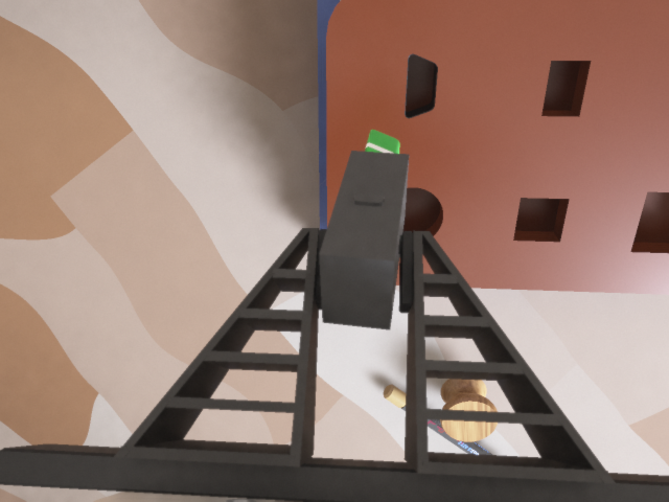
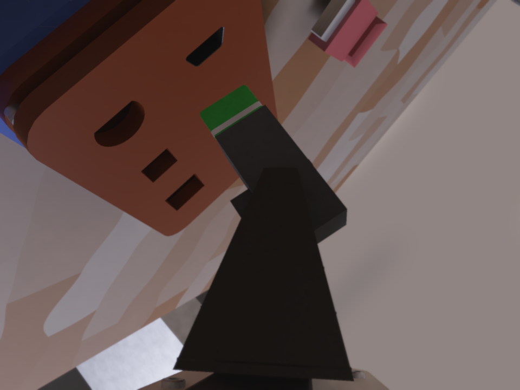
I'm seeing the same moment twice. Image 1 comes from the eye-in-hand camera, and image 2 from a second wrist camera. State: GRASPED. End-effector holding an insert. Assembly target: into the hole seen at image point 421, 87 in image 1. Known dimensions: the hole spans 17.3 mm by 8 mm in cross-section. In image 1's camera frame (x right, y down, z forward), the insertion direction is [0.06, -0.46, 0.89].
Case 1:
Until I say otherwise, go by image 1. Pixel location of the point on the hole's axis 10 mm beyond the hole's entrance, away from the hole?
(424, 94)
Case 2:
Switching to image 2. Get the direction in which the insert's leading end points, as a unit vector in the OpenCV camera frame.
[-0.52, -0.75, 0.40]
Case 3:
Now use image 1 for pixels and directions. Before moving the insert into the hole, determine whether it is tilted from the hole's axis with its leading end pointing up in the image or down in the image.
up
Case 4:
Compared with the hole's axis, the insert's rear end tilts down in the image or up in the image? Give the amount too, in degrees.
down, 11°
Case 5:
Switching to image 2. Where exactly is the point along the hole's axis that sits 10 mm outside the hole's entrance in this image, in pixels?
(226, 66)
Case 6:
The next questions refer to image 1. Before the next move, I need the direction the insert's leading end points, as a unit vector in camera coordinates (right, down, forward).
[0.17, -0.61, 0.77]
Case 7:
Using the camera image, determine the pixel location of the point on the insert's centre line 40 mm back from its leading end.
(363, 259)
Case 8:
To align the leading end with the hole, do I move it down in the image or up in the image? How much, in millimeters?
up, 12.7 mm
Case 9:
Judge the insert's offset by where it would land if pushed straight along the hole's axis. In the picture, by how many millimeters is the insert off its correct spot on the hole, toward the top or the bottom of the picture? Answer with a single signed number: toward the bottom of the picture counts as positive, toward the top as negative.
+12.7 mm
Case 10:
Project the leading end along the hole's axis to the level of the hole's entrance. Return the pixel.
(382, 131)
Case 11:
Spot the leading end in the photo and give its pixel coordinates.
(384, 159)
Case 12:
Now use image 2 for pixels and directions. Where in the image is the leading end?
(224, 104)
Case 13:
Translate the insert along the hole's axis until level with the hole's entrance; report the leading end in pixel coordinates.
(170, 54)
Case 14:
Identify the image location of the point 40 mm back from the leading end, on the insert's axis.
(298, 205)
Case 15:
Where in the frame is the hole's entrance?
(207, 49)
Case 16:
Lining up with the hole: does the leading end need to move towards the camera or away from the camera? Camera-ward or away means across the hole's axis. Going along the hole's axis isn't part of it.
away
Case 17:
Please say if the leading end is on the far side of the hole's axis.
no
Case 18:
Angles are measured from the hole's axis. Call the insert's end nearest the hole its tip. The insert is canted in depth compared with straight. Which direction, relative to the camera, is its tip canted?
Away from the camera
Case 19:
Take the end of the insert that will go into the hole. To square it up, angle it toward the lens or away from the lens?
Toward the lens
